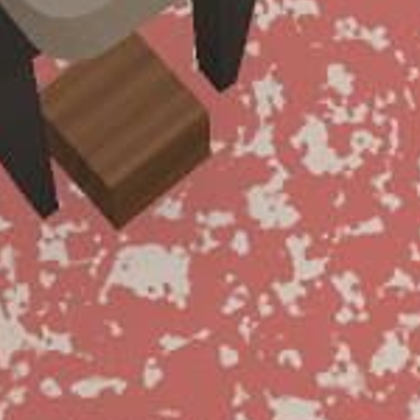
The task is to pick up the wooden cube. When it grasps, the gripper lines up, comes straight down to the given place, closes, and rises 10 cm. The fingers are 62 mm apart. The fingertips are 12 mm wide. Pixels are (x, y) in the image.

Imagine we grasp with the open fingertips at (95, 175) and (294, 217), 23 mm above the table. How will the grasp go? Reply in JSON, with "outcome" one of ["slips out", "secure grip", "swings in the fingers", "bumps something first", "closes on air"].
{"outcome": "bumps something first"}
